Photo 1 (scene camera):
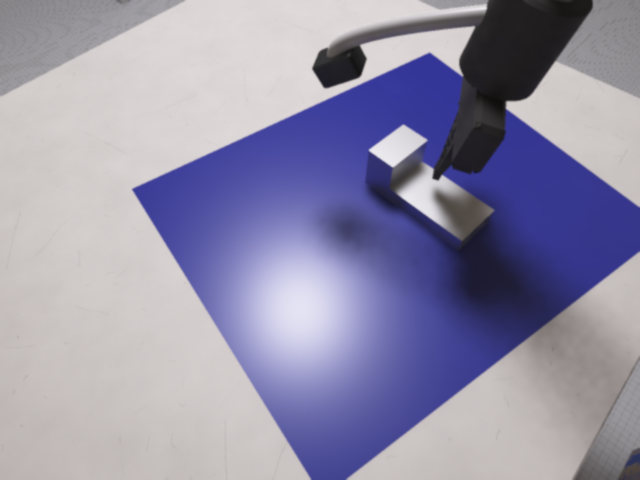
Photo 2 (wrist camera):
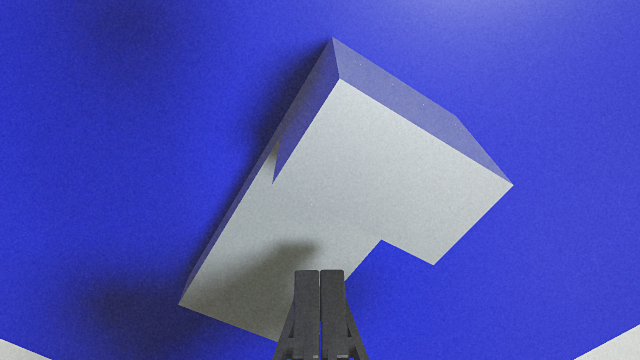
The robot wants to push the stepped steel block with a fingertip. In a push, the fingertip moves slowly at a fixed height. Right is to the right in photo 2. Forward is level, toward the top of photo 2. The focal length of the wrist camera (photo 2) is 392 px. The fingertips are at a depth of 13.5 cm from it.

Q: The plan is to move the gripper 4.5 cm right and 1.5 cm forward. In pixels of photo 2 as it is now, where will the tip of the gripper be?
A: [456, 240]

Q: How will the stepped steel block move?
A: It slides along with almost no turn.
